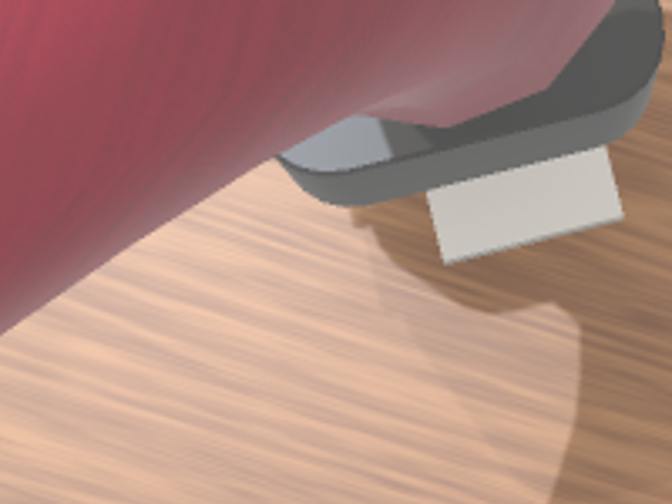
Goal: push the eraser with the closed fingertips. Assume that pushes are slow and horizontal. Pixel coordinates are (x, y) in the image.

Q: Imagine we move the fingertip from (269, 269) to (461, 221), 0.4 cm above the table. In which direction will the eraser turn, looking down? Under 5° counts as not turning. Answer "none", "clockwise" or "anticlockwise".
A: none
